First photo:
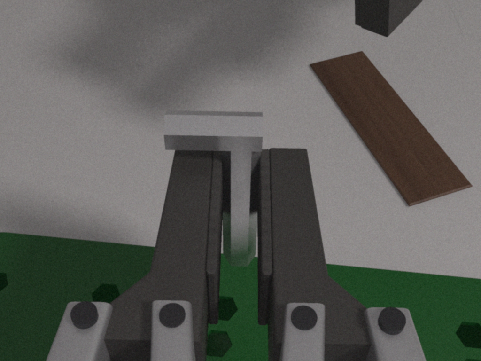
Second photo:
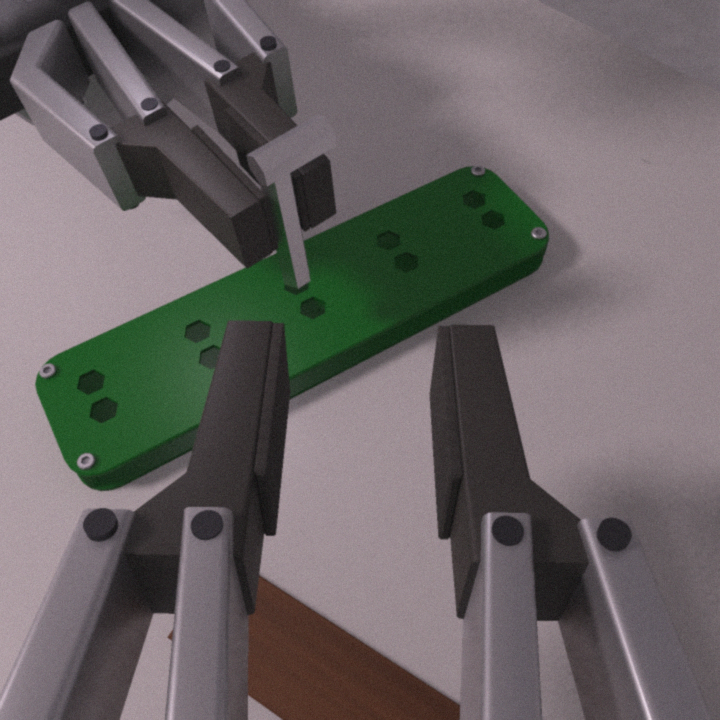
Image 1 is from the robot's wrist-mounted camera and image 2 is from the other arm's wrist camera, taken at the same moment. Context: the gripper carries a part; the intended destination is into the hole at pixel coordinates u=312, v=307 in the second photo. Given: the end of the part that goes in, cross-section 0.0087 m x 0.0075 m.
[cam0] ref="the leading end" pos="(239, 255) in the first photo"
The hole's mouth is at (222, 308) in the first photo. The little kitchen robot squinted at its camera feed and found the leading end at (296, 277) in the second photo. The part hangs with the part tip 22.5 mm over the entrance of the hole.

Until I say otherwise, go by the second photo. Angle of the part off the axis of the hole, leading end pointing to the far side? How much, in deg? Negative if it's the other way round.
2
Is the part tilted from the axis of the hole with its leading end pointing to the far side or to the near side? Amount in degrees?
2° to the far side
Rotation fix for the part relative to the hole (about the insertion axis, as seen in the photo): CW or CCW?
CW
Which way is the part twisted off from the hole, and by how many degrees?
Counterclockwise, 7°
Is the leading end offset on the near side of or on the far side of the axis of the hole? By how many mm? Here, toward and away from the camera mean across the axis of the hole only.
5 mm to the near side
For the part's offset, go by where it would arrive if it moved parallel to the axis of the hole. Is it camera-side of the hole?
Yes.
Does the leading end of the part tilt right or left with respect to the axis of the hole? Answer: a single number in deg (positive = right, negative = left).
2
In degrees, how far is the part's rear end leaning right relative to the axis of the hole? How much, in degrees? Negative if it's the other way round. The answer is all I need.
-2
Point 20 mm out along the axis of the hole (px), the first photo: (219, 270)
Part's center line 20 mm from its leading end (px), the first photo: (240, 208)
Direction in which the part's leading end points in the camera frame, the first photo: [-0.01, 0.67, 0.74]
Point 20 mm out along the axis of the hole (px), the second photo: (307, 267)
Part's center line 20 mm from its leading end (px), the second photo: (287, 232)
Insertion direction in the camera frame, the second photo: [0.03, 0.53, 0.85]
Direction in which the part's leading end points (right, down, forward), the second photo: [0.06, 0.50, 0.86]
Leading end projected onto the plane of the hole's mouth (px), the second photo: (304, 322)
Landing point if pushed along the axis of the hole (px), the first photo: (241, 298)
